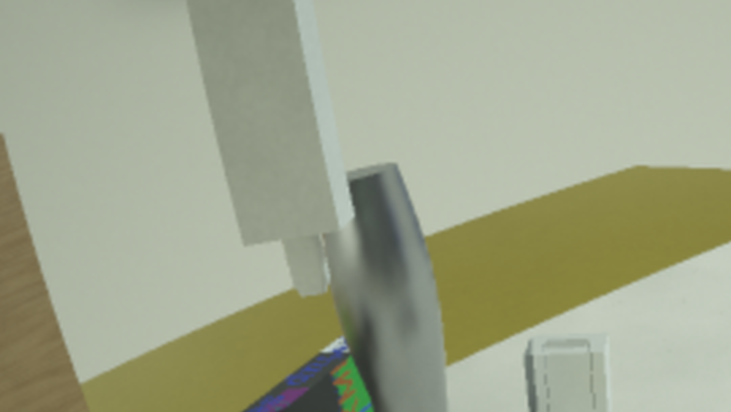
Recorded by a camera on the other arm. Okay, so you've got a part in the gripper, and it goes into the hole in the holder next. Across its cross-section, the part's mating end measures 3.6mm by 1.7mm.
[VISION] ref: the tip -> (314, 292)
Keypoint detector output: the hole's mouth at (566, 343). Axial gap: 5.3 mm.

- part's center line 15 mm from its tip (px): (278, 141)
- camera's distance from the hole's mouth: 8.6 cm
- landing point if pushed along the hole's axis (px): (323, 344)
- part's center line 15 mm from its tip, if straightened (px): (291, 136)

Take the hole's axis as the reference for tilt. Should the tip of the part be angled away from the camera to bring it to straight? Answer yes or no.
no

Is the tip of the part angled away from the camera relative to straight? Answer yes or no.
yes

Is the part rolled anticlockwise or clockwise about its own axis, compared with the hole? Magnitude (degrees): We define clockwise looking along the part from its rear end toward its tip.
Unclear from this view: somewhere between 31.0° clockwise and 3.0° anticlockwise. I'd look again from closer, or from another side.

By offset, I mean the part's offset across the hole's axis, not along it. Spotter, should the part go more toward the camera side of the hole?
Yes

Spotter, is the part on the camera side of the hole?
No

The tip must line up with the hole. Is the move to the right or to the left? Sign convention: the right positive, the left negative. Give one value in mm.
+22.3

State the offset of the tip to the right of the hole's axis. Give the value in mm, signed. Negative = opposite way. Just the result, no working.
-22.3

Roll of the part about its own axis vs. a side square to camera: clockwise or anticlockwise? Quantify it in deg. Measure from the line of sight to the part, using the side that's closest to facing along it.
Can't tell exactly from this view: somewhere between 46.0° clockwise and 12.0° clockwise. I'd look again from closer, or from another side.
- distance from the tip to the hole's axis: 24.3 mm
